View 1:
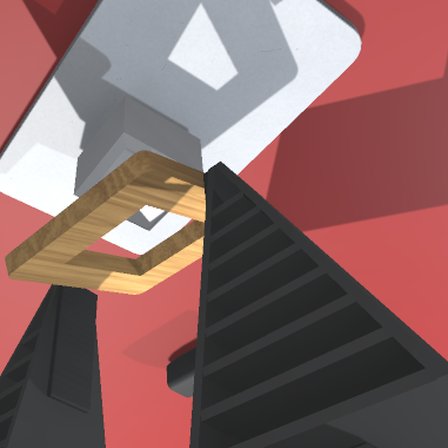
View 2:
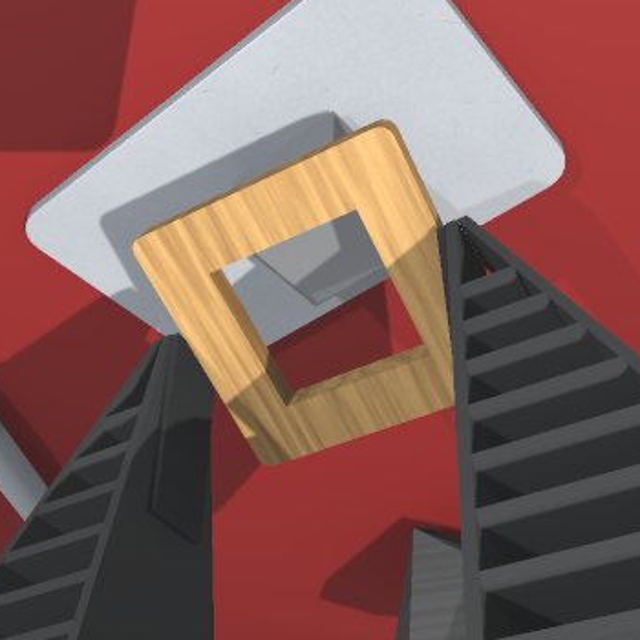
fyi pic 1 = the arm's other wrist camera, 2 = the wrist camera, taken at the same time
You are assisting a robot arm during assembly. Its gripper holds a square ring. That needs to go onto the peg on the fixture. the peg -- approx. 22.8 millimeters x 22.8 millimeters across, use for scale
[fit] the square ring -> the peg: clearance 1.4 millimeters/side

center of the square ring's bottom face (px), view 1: [137, 226]
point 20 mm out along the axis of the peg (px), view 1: [137, 252]
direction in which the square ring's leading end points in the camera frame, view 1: [-0.27, -0.88, 0.38]
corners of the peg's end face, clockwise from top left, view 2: [244, 244], [332, 187], [403, 254], [317, 304]
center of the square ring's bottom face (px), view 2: [324, 301]
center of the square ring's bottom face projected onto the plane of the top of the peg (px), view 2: [324, 249]
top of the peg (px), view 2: [324, 249]
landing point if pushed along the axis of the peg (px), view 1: [137, 191]

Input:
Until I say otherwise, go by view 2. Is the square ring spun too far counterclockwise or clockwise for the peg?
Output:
Clockwise

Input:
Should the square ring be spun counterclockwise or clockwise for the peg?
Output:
Counterclockwise
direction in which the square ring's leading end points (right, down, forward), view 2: [0.18, -0.45, 0.87]

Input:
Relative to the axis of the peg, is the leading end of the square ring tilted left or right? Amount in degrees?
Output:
10° right

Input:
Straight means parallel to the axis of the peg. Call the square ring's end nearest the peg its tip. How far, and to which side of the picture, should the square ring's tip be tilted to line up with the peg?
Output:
10° to the left
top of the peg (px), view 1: [137, 191]
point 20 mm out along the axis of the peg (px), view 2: [325, 339]

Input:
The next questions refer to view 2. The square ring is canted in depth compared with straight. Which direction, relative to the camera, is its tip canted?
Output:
Away from the camera

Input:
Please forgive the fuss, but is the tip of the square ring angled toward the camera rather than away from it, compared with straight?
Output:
No
